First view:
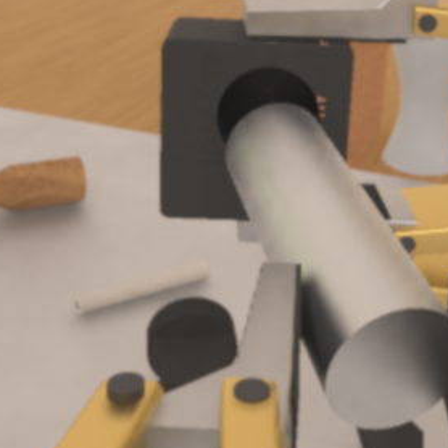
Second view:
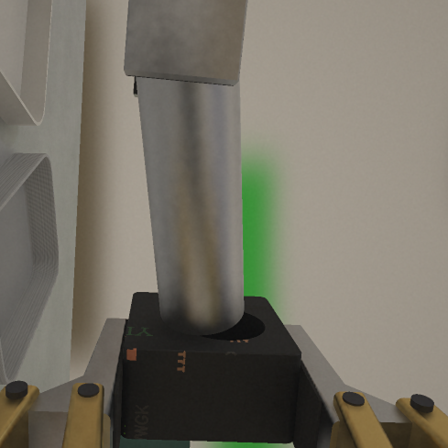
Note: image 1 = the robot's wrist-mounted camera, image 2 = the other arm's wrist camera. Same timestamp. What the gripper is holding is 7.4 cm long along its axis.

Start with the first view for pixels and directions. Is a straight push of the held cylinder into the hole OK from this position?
Not yet. Swing the held cylinder's tail end 14 degrees to the left and 8 degrees toward the viewer, pivoting on its tip. Shift the held cylinder 1 mm to the left and 6 mm toward the viewer. Then slide it straight in.
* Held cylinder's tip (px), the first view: [275, 149]
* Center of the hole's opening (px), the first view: [268, 117]
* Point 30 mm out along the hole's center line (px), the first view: [268, 164]
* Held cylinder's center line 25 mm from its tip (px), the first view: [306, 205]
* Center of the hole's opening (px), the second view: [221, 322]
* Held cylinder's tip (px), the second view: [201, 308]
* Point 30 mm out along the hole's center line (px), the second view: [228, 219]
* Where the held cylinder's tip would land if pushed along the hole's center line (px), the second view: [200, 324]
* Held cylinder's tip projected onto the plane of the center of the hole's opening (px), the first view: [274, 142]
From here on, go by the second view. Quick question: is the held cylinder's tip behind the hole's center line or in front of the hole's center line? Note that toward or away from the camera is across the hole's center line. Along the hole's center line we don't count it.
In front
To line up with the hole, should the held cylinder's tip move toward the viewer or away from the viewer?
Away
